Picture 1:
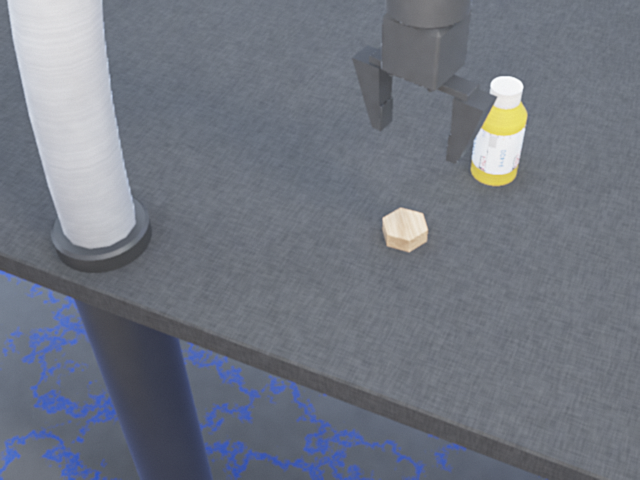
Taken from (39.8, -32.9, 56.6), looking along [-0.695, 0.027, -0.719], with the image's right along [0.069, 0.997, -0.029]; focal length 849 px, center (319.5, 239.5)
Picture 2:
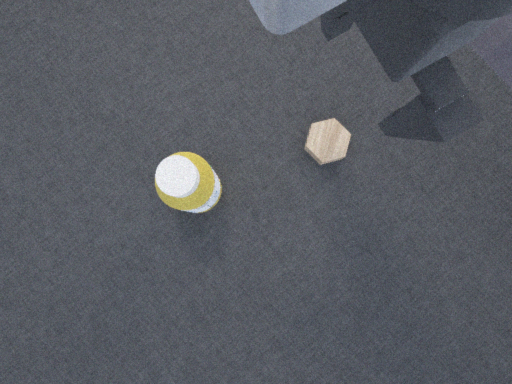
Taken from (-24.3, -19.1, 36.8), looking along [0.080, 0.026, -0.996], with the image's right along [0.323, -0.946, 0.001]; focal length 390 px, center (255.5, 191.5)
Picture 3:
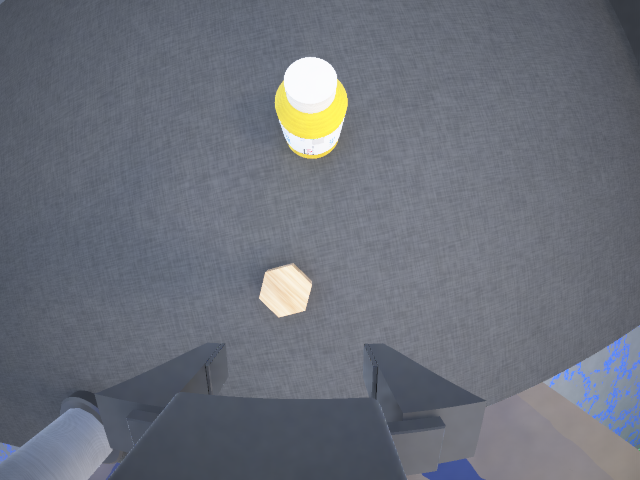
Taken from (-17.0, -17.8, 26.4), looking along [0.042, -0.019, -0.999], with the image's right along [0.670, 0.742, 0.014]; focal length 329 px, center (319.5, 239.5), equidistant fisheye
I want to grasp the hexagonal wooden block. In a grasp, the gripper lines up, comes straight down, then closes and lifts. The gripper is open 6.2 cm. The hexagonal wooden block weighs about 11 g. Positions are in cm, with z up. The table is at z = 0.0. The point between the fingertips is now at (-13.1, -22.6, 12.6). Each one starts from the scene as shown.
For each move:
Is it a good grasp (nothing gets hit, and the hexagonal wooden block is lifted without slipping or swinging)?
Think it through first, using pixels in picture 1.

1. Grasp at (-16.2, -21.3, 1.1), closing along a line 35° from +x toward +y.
Open fingertips: (398, 197) and (444, 232)
Their height above the table: 1.1 cm
Way in: clear.
The fingers overlap it by 0.4 cm from their tips.
They only catch its edge, so the first finger pushes it aside.
Answer: No

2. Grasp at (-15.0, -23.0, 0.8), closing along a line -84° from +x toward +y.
Open fingertips: (371, 232) and (436, 222)
Their height above the table: 0.8 cm
Way in: clear.
The fingers overlap it by 0.6 cm from their tips.
Width at the pads: 3.7 cm
Once gripped, the pads press on it head-on.
Weight: about 11 g
Center of mass: (404, 229), 0.2 cm horizontally from the middle of where it's gripped
The pads can hold that.
Answer: Yes

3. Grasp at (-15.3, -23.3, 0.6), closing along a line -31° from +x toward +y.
Open fingertips: (386, 249) and (412, 206)
Their height above the table: 0.6 cm
Way in: clear.
The fingers overlap it by 0.9 cm from their tips.
Width at the pads: 3.7 cm
Once gripped, the pads press on it head-on.
Weight: about 11 g
Center of mass: (404, 229), 0.6 cm horizontally from the middle of where it's gripped
The pads can hold that.
Answer: Yes

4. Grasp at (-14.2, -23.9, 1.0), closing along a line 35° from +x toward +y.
Open fingertips: (372, 215) and (418, 251)
Their height above the table: 1.0 cm
Way in: clear.
The fingers overlap it by 0.5 cm from their tips.
Width at the pads: 3.6 cm
Once gripped, the pads press on it head-on.
Weight: about 11 g
Center of mass: (404, 229), 1.1 cm horizontally from the middle of where it's gripped
The pads can hold that.
Answer: Yes

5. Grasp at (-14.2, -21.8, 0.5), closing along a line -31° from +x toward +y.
Open fingertips: (405, 256) and (430, 213)
Their height above the table: 0.5 cm
Way in: clear.
The fingers overlap it by 1.0 cm from their tips.
Width at the pads: 3.6 cm
Once gripped, the pads press on it head-on.
Weight: about 11 g
Center of mass: (404, 229), 1.2 cm horizontally from the middle of where it's gripped
The pads can hold that.
Answer: Yes
